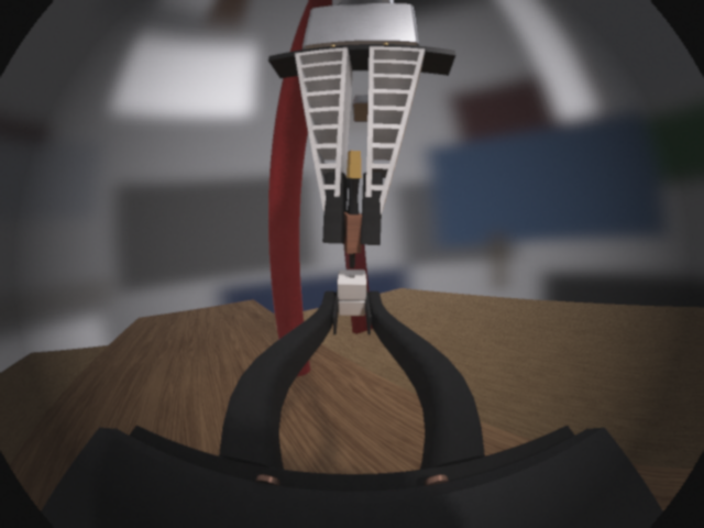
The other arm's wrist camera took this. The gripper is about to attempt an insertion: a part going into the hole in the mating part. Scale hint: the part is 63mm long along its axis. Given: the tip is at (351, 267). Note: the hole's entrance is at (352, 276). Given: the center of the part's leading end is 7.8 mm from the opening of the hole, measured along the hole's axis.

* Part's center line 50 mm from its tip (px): (353, 176)
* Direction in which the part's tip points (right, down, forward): [-0.02, 0.92, 0.38]
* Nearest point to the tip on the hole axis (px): (352, 264)
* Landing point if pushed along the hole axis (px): (351, 279)

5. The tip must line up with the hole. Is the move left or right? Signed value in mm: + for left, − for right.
0.0

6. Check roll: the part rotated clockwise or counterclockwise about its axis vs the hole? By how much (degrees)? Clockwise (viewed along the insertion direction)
Hard to tell from this view: somewhere between 6° clockwise and 63° counterclockwise. I'd look again from closer, or from another side.

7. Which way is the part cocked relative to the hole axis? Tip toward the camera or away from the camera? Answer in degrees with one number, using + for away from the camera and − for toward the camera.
-3

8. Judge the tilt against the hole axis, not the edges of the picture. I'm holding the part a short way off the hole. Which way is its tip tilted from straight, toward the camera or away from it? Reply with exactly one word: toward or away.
toward

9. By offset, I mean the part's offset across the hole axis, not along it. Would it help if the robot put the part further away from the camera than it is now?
Yes

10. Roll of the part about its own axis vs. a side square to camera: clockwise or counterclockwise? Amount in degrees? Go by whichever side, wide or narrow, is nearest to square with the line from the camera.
Unclear from this view: probably between 31° clockwise and 37° counterclockwise. I'd look again from closer, or from another side.

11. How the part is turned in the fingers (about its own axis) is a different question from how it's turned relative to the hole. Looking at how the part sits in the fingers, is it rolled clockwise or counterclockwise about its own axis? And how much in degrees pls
Hard to tell from this view: somewhere between 9° counterclockwise and 78° counterclockwise. I'd look again from closer, or from another side.

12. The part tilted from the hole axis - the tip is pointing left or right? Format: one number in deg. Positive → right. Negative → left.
-1

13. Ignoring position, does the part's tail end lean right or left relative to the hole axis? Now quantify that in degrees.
Right, 1°
